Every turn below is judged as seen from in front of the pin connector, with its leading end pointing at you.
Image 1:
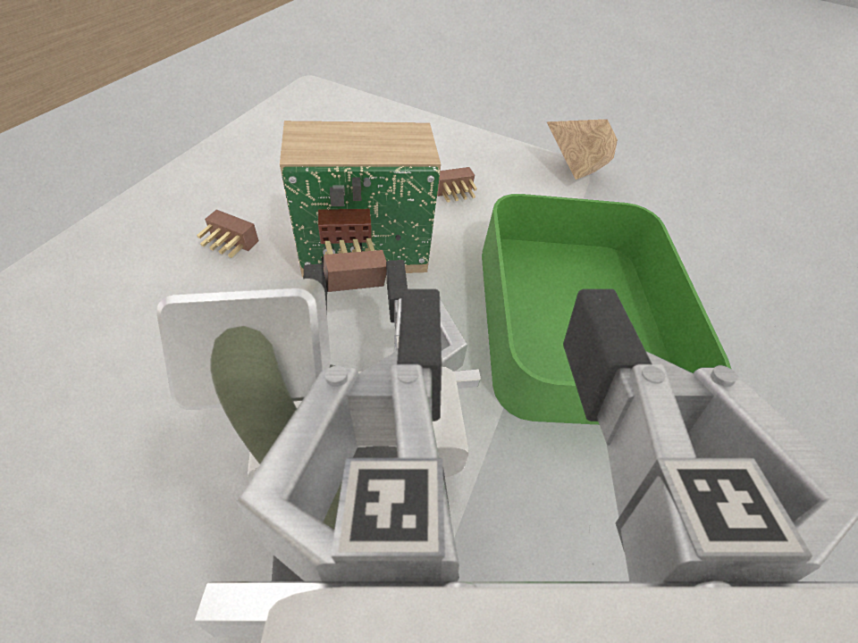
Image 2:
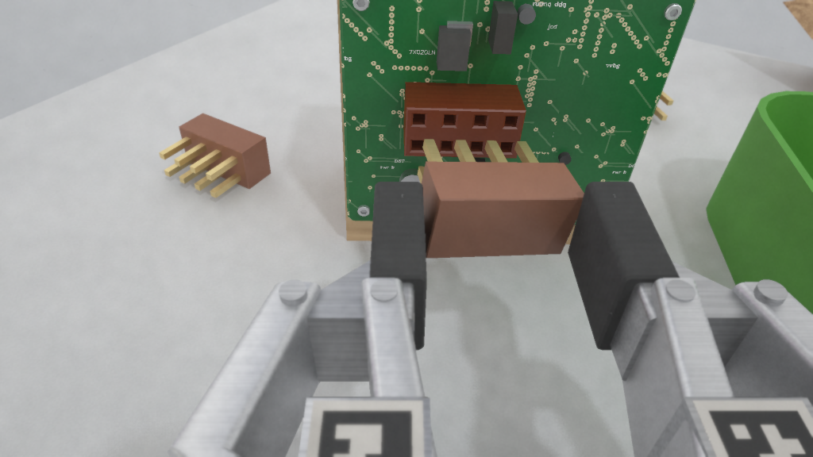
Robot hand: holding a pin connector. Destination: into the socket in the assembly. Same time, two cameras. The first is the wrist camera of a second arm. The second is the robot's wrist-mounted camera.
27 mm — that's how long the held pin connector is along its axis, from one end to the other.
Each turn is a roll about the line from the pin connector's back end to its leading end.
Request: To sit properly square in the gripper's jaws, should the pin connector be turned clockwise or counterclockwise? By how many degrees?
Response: clockwise, 8.5°
